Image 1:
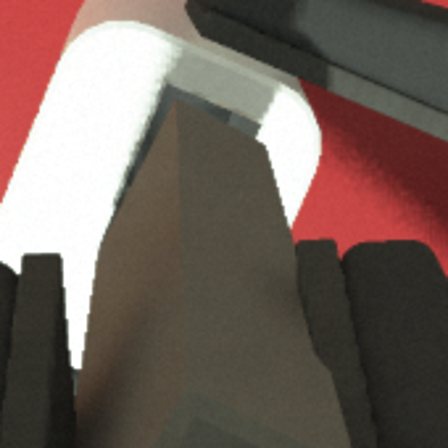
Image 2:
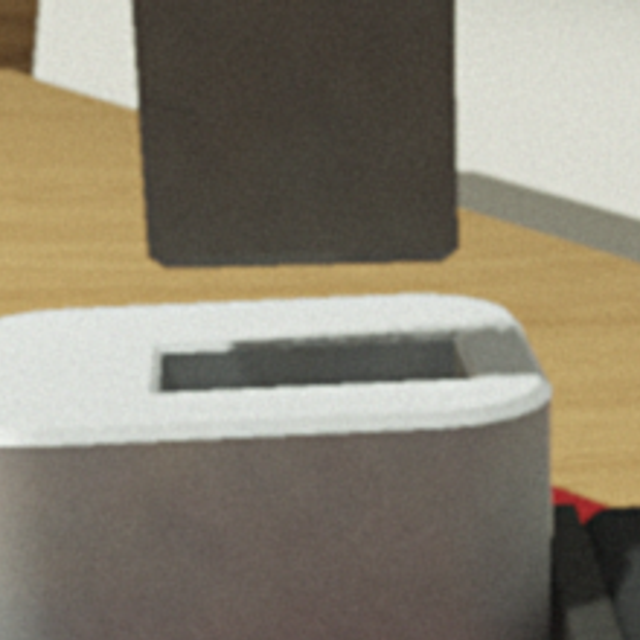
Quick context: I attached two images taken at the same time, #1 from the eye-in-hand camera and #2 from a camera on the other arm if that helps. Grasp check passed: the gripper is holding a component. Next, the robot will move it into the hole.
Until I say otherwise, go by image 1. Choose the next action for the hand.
Turn the component 4° counterclockwise, as seen from its back end. Then guide it straight in.
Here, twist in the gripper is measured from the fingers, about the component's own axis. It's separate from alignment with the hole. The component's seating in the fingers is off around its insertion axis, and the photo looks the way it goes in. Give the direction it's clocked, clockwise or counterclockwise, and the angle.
clockwise, 30°
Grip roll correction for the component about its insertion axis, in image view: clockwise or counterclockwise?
counterclockwise
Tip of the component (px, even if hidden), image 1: (181,197)
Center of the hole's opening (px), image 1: (180,185)
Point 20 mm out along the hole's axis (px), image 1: (182,232)
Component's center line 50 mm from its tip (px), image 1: (186,349)
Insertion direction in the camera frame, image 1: [-0.07, -0.30, 0.95]
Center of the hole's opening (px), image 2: (311,360)
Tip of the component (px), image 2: (306,250)
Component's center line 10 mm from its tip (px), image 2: (299,47)
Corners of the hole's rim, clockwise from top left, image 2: (160,345), (454,332), (471,378), (156,392)
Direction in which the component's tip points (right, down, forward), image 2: [0.03, 0.92, 0.40]
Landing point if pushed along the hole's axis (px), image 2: (311,360)
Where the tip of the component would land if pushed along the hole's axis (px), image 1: (180,185)
